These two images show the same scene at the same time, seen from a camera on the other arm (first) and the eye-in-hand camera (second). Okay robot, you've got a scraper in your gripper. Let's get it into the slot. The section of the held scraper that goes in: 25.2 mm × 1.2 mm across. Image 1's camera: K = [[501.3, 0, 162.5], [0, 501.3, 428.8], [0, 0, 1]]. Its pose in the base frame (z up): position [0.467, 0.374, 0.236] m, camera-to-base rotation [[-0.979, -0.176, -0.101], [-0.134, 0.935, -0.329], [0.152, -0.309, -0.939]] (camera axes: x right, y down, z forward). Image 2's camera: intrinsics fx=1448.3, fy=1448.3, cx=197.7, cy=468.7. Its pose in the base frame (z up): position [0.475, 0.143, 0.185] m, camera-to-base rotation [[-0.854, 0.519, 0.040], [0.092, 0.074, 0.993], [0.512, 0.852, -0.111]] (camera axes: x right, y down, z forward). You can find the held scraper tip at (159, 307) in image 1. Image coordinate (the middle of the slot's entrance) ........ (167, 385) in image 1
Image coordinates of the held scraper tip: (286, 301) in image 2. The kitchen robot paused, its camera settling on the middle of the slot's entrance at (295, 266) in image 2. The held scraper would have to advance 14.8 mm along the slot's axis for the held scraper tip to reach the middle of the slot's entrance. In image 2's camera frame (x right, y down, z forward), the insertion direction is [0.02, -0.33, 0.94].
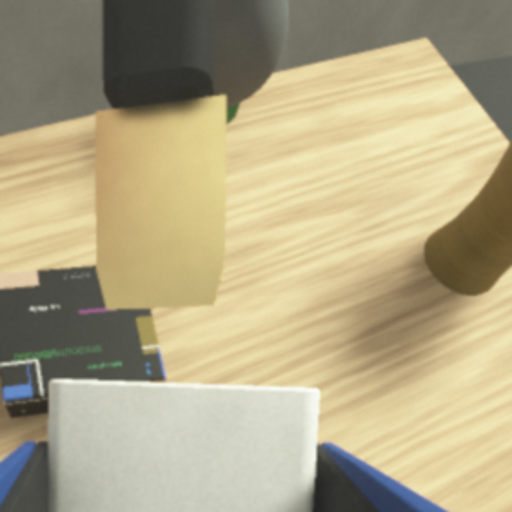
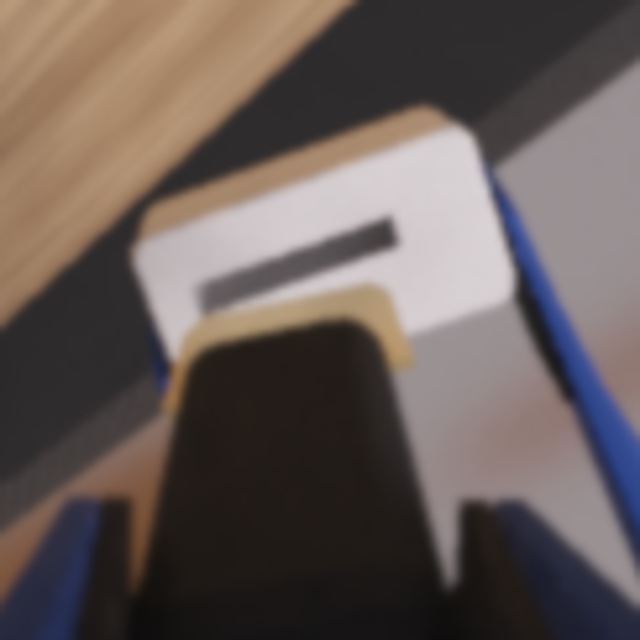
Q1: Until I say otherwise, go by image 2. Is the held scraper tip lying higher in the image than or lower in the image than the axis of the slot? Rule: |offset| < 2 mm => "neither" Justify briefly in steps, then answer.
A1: Tip at (286, 301), slot at (295, 266)
Gap along the axis ≈ 14.8 mm
Pushed straight in, it lands at (281, 277)
Its miss has a component of 10.5 px down in the image
Scale that way ≈ 7.44 px/mm
Offset = 10.5 / 7.44 = 1.4 mm
=> neither
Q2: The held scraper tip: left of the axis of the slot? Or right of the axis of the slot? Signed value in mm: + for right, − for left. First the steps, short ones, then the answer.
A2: Tip at (286, 301), slot at (295, 266)
Gap along the axis ≈ 14.8 mm
Pushed straight in, it lands at (281, 277)
Its miss has a component of 12.9 px left
Scale that way ≈ 7.52 px/mm
Offset = 12.9 / 7.52 = 1.7 mm
=> -1.7
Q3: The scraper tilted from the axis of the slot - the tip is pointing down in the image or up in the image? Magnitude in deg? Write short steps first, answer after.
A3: Tip at (286, 301)
50 mm back along its center line: (289, 427)
If it were straight, that would be at (309, 421)
The difference has a component of 6.2 px down in the image
At about 10.5 px/mm, that's 6.2 / 10.5 = 0.6 mm
Its tail end leans asin(0.6 / 50) = 1° that way, so its tip points up in the image
=> up, 1 deg
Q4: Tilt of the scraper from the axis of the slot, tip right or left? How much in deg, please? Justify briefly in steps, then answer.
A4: Tip at (286, 301)
50 mm back along its center line: (289, 427)
If it were straight, that would be at (309, 421)
The difference has a component of 19.9 px left
At about 11.0 px/mm, that's 19.9 / 11.0 = 1.8 mm
Its tail end leans asin(1.8 / 50) = 2° that way, so its tip points right
=> right, 2 deg
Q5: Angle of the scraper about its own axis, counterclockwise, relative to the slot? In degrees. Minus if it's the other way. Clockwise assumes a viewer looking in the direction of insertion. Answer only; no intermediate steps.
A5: -7
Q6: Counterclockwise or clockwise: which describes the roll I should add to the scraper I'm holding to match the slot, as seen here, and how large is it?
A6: Counterclockwise, 7°.
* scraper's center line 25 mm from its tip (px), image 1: (159, 174)
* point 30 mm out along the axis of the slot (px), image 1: (173, 228)
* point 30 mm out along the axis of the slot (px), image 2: (307, 318)
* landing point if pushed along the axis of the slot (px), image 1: (156, 384)
